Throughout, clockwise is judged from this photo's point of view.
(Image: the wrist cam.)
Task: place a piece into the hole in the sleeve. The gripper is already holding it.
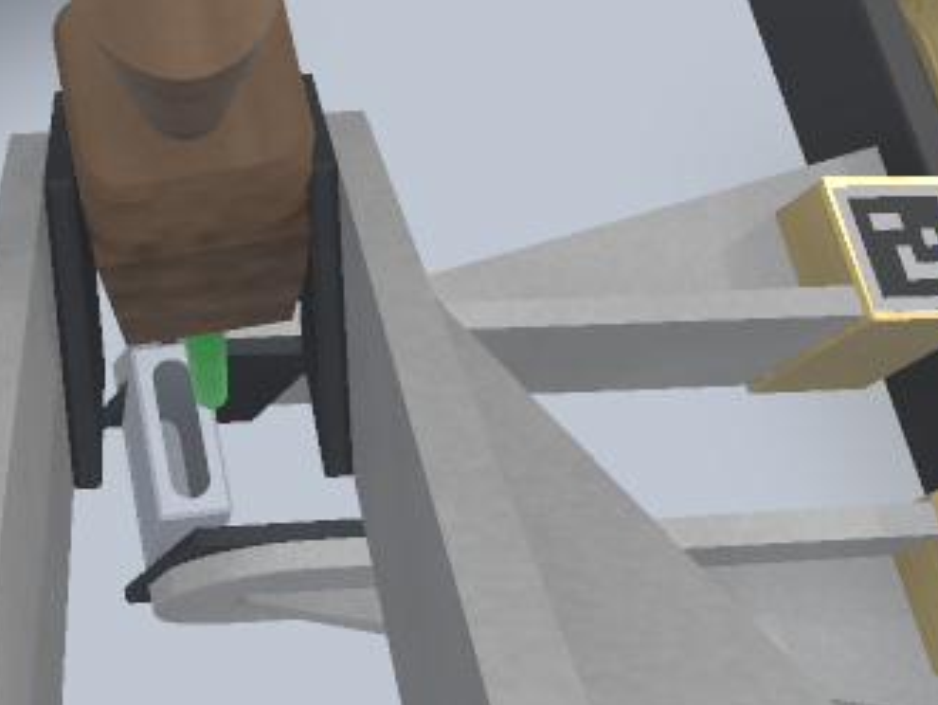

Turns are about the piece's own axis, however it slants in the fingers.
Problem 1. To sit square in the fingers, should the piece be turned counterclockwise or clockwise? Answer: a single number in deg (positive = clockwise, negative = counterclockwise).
6

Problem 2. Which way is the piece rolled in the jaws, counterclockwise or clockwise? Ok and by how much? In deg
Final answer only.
counterclockwise, 6°
